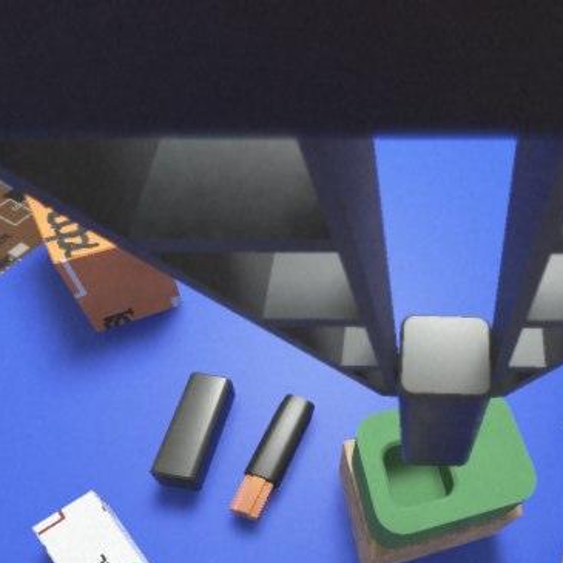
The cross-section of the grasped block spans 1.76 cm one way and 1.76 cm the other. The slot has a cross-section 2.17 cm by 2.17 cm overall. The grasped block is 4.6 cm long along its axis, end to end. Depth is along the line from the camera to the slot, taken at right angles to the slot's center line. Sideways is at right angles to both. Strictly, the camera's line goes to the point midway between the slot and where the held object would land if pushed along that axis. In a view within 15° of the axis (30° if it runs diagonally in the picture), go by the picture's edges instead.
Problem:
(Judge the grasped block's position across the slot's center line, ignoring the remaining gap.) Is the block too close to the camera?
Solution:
Yes.
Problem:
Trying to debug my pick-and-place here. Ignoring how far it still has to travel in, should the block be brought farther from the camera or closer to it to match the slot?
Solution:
Farther
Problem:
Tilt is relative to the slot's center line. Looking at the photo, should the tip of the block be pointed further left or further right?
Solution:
It should be pointed further left.
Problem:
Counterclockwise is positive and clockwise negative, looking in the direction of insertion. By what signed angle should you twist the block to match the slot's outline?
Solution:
+18°
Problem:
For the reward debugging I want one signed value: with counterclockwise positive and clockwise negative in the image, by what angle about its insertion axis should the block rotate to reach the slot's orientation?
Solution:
18°
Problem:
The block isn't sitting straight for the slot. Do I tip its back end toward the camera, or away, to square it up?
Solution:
Away
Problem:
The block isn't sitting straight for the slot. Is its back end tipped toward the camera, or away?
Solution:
Toward
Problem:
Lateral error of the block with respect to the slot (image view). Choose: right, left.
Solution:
Left
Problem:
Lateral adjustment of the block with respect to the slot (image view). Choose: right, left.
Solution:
Right
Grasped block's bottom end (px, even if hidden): (435, 434)
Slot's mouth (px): (419, 470)
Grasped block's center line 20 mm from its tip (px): (439, 405)
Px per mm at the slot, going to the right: 2.9
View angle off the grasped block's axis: 19°
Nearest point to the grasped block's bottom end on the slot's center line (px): (448, 418)
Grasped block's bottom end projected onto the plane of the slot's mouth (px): (409, 483)
